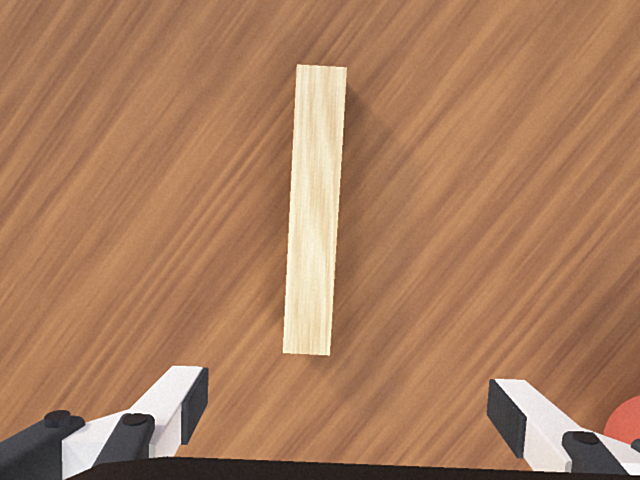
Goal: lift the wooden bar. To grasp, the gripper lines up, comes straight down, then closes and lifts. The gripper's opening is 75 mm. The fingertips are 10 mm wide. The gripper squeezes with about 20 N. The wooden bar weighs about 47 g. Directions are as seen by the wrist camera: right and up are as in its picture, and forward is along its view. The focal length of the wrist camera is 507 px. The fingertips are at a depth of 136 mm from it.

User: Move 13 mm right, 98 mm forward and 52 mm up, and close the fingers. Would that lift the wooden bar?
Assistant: Yes
